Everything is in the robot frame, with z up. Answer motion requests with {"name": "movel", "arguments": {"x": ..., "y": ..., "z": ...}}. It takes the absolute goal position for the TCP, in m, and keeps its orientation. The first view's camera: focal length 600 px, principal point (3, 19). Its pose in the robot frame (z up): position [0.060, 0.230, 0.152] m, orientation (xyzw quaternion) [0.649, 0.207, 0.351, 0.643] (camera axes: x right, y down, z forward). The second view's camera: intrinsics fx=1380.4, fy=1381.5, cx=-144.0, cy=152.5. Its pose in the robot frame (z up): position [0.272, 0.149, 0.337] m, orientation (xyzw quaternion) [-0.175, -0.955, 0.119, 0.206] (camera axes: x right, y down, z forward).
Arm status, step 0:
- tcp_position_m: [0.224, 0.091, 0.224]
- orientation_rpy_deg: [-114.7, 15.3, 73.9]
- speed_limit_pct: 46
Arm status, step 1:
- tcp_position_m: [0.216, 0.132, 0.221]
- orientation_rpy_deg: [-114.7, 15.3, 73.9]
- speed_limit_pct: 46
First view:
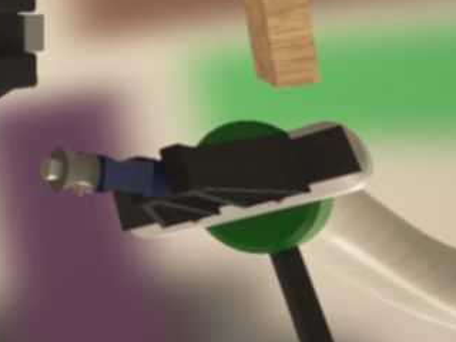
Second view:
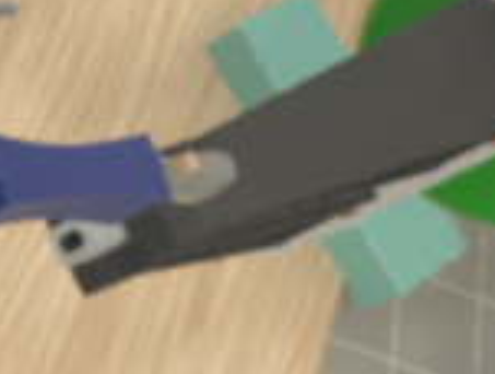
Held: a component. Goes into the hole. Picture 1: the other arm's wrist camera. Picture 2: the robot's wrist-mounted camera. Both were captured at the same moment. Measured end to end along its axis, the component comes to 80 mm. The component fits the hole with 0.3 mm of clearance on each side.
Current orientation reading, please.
[-114.7, 15.3, 73.9]
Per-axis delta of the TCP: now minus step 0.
[-0.008, 0.041, -0.003]
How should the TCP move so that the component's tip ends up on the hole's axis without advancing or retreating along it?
{"name": "movel", "arguments": {"x": 0.222, "y": 0.131, "z": 0.191}}
